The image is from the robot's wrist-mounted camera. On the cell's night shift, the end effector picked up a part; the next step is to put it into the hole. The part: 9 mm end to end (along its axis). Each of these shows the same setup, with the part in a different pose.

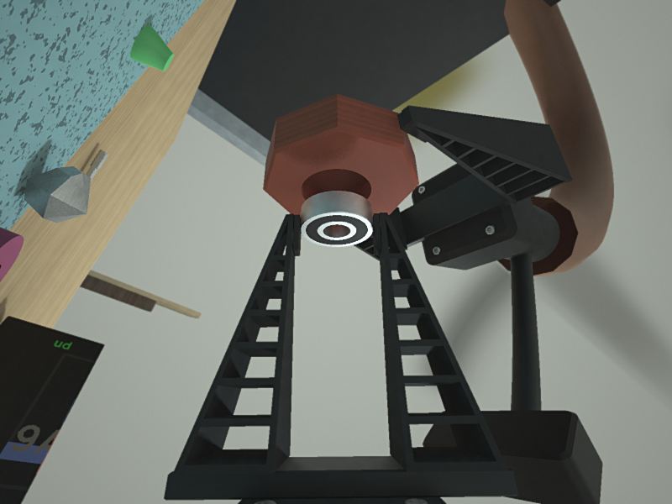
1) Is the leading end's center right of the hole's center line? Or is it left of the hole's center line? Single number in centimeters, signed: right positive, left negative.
0.00

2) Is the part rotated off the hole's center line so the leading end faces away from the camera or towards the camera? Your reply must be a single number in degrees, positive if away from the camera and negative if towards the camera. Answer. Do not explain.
0

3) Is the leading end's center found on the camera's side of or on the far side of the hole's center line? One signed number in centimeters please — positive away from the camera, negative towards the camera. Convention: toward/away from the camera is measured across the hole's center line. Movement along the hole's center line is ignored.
0.00
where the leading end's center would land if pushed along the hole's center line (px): x=336, y=191
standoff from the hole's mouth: 0.97 cm

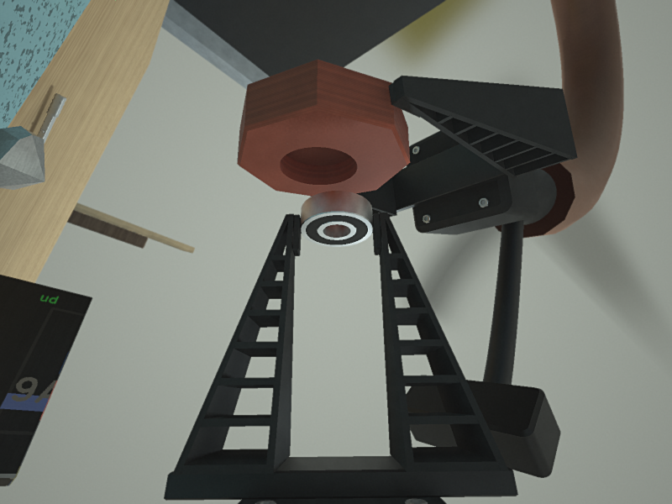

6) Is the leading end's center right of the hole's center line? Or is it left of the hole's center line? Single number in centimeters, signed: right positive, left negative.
+0.71

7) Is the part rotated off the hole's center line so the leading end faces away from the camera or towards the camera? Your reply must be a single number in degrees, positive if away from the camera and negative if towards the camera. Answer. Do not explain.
+12

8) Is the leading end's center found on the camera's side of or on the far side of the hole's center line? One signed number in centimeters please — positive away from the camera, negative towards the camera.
+1.17
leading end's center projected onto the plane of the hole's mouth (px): x=336, y=182
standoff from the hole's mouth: 1.29 cm

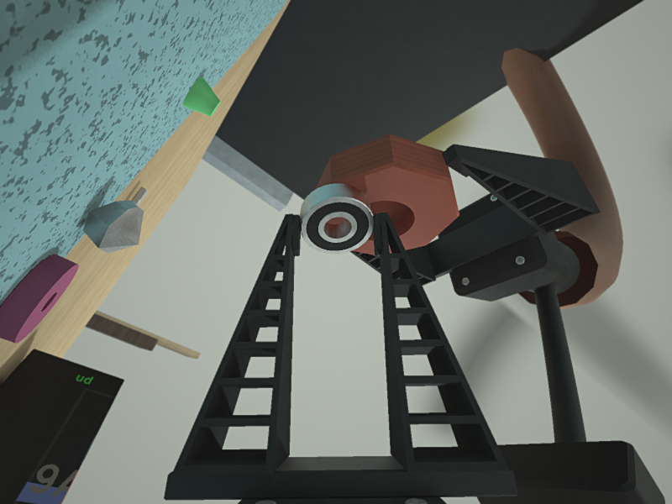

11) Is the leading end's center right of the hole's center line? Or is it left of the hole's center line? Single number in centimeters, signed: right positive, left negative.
-1.91

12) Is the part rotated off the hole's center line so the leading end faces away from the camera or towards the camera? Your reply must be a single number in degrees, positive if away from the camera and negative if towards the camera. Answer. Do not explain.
+14

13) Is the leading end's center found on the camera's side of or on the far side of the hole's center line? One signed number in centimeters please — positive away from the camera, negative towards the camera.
-1.32
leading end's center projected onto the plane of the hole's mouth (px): x=335, y=206
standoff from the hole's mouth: 0.39 cm

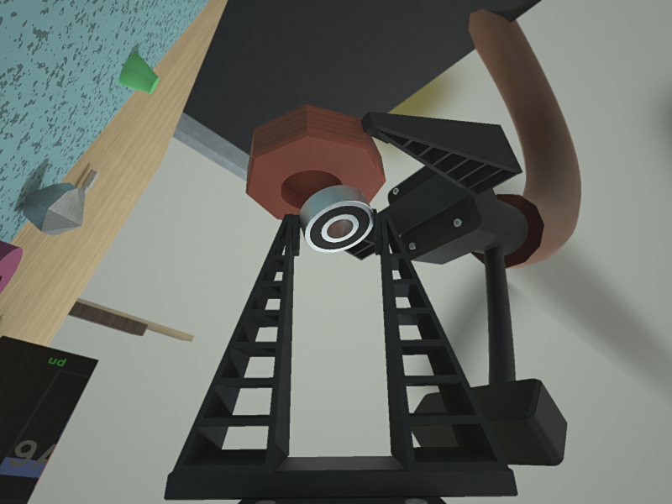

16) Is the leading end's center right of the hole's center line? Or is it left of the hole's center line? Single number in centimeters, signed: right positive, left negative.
+0.85

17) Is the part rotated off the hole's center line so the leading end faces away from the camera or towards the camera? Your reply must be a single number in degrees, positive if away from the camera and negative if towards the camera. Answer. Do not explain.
+10

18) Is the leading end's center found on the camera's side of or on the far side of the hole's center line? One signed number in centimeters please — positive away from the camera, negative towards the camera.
-1.05
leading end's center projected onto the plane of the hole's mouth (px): x=330, y=175
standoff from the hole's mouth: 1.97 cm

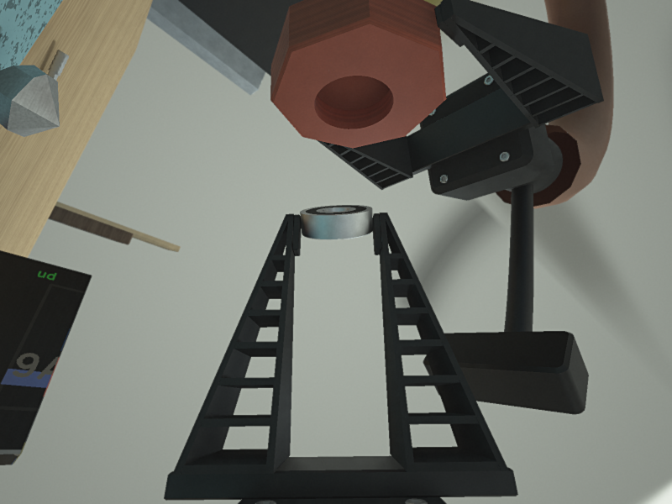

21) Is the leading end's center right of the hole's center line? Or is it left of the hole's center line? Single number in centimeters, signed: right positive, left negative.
-0.81

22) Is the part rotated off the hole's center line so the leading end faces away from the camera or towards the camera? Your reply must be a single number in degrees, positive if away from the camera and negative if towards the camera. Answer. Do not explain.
-29

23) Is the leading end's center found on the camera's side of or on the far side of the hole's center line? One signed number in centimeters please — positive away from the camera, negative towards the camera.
+1.68
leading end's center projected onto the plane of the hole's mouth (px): x=334, y=133
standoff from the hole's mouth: 3.42 cm

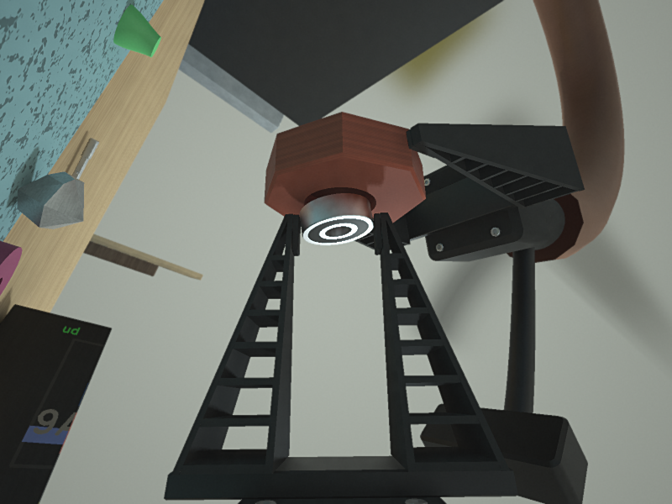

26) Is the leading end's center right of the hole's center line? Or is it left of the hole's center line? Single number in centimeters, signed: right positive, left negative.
-0.21

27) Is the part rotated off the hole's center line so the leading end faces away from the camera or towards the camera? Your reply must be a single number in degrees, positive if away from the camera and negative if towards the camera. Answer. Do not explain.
+1

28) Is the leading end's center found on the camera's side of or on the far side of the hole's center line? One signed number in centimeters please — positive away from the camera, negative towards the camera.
+0.07
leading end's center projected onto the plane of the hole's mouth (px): x=334, y=206
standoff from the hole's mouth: 0.23 cm

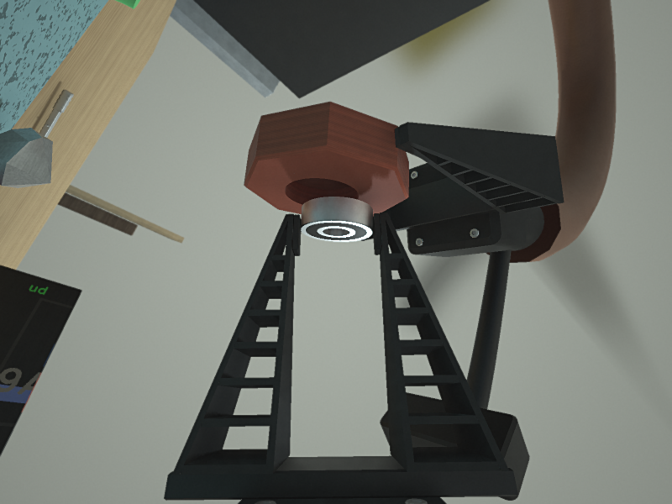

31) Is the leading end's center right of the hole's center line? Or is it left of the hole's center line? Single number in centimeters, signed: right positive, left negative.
+0.66

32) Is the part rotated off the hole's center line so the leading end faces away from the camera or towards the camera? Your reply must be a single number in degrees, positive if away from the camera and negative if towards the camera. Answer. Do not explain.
0

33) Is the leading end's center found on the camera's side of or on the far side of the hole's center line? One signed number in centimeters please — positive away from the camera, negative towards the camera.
+0.34
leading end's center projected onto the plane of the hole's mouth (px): x=338, y=199
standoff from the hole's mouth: 0.48 cm

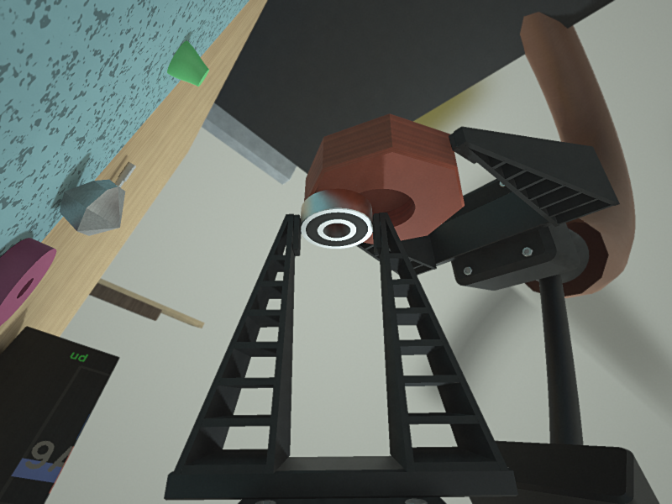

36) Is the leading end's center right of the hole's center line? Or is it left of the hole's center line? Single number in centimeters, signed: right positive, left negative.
-1.70

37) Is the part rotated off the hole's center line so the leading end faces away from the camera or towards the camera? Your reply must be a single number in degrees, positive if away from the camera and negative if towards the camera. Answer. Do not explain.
+2

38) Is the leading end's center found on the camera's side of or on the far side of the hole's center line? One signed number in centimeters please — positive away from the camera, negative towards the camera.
-0.16
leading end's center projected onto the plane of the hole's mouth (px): x=336, y=210
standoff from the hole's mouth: 0.09 cm
